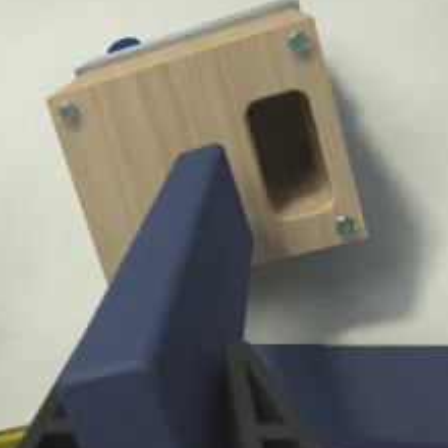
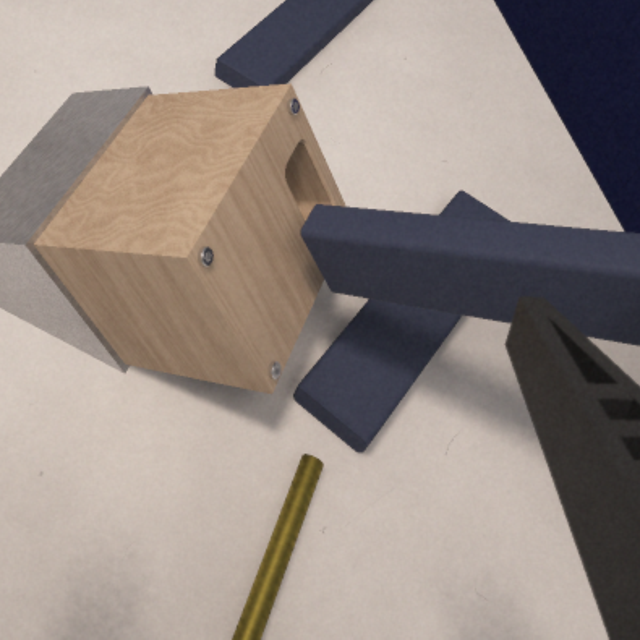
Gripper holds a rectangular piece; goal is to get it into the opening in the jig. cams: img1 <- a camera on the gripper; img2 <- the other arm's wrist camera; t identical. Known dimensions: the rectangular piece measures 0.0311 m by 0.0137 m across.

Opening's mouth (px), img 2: (311, 191)
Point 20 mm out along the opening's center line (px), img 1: (296, 173)
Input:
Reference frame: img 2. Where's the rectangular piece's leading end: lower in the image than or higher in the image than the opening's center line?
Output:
Lower
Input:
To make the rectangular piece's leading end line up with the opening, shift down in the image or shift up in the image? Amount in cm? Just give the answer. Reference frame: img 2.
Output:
Up, 1.89 cm
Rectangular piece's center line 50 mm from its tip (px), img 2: (475, 269)
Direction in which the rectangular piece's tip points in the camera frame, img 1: [0.21, -0.30, 0.93]
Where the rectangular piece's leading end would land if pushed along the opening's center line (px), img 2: (290, 246)
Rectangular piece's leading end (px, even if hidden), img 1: (215, 199)
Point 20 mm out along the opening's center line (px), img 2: (364, 192)
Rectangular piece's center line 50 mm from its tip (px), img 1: (197, 265)
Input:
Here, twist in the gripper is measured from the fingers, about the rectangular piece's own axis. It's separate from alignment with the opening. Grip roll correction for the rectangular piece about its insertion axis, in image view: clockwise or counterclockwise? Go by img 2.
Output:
clockwise
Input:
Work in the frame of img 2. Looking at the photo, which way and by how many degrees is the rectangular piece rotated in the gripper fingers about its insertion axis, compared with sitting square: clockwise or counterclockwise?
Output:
counterclockwise, 21°
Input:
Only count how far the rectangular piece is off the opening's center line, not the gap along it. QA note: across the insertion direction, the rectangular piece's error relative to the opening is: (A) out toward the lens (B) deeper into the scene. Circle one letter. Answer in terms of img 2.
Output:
A
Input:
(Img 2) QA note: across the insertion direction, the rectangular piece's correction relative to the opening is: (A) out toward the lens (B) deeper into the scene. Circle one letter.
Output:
B
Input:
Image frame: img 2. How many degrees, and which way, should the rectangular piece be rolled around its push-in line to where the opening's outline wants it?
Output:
2° clockwise.
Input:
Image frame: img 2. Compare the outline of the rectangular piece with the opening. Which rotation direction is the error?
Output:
Counterclockwise
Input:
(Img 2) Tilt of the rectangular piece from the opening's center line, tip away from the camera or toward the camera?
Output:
Away
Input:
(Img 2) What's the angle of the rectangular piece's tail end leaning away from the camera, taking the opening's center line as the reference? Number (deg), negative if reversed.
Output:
-3
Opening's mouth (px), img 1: (290, 156)
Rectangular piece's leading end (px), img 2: (322, 248)
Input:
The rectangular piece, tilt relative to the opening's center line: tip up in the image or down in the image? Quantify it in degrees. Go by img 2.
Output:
Up, 3°
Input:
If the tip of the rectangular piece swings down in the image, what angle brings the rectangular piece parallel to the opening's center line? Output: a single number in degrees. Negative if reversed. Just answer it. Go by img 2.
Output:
+3
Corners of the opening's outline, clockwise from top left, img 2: (303, 136), (336, 209), (319, 245), (283, 172)
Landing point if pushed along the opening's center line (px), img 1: (215, 188)
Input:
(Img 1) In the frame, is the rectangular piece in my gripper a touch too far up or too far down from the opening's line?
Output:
down
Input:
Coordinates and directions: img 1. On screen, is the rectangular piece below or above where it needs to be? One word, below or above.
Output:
below
